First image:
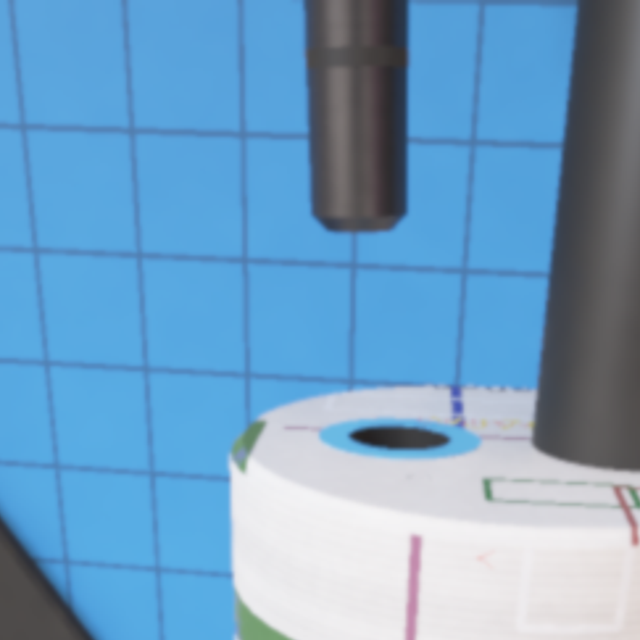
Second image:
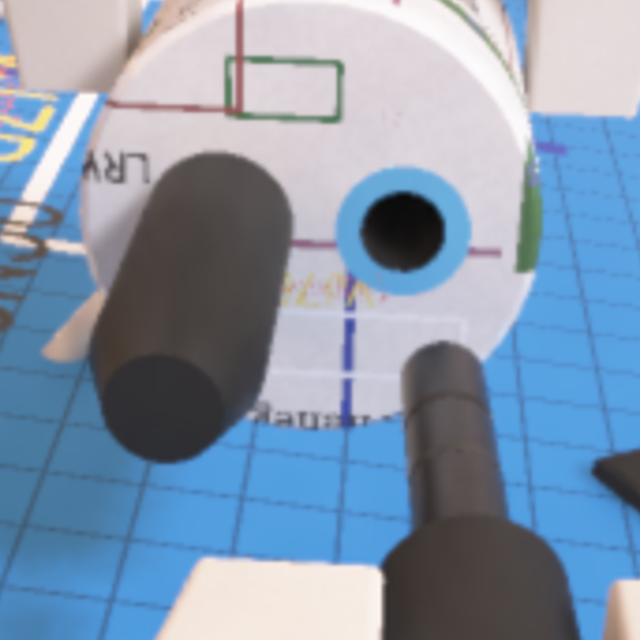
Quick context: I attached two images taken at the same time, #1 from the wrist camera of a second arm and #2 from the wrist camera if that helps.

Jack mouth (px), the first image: (399,438)
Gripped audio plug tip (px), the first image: (359,230)
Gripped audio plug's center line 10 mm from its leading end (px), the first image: (356,49)
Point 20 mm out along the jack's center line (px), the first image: (416,81)
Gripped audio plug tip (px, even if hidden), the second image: (441,374)
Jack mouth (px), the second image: (403,232)
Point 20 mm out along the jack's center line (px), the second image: (399,339)
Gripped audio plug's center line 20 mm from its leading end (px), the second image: (459,512)
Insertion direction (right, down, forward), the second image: [0.04, -0.52, 0.85]
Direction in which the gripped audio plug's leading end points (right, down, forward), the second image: [0.00, -0.52, 0.85]
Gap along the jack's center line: 12 mm
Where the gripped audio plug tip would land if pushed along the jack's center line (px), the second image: (440,310)
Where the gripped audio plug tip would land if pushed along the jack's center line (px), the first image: (354,412)

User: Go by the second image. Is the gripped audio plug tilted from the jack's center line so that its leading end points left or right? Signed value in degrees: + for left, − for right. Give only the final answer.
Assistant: 3

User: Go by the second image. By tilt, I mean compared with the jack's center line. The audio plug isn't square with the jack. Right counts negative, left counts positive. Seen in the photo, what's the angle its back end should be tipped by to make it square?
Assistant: 3°

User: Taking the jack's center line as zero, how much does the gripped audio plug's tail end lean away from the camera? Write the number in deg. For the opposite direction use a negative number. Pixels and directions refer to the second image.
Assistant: 0

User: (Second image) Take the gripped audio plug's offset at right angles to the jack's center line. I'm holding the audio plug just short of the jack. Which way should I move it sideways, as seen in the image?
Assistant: Left.

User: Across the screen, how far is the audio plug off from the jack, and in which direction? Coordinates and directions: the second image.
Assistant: 3 mm to the right

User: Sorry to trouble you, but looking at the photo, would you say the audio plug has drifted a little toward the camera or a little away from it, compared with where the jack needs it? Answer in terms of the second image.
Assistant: away

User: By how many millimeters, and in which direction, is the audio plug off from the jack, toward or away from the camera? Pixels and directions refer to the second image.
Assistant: 7 mm away from the camera
